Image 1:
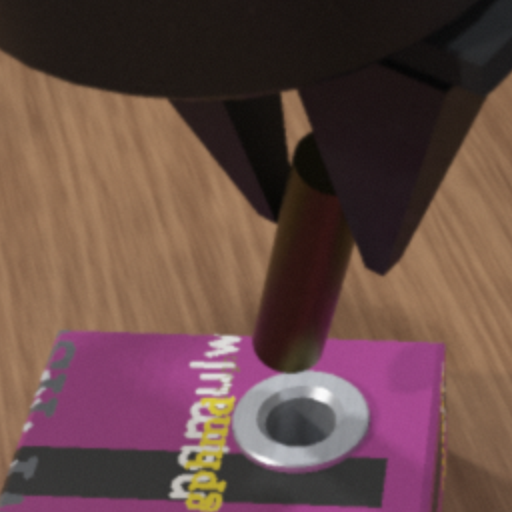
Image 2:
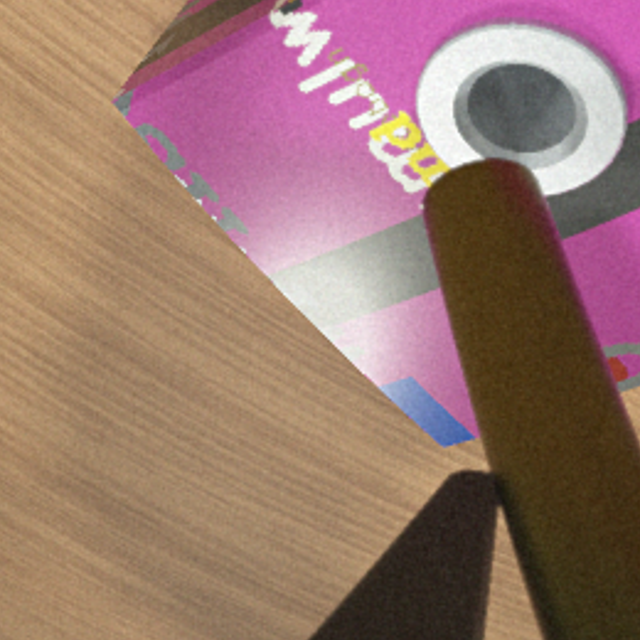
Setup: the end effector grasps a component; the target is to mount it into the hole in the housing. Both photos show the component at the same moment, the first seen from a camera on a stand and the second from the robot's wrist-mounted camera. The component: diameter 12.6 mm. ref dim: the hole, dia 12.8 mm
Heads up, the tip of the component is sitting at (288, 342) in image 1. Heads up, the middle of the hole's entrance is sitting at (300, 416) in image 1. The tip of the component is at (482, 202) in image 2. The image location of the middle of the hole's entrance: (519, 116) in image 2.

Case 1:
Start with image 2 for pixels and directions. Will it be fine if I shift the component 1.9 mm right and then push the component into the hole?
Not yet. Swing the component's tail end 21° left and 2° to the near side, pivoting on its leading end. Then make that move, and push it straight in.
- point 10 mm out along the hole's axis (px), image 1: (296, 375)
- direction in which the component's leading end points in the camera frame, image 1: [-0.24, 0.52, 0.82]
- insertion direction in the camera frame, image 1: [-0.02, 0.76, 0.65]
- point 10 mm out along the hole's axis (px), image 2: (508, 170)
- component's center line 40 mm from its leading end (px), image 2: (595, 544)
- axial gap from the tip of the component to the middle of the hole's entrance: 16.3 mm
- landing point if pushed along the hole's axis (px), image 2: (503, 111)
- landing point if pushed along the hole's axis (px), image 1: (294, 409)
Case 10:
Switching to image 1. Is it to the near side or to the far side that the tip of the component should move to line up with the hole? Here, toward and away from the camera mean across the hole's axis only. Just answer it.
near side
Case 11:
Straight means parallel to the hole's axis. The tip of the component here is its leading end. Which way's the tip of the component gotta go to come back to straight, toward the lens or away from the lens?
Toward
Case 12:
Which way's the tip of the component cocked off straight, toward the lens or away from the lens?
Away
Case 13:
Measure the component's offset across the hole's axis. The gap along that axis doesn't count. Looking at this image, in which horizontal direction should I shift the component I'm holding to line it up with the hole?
To the right.
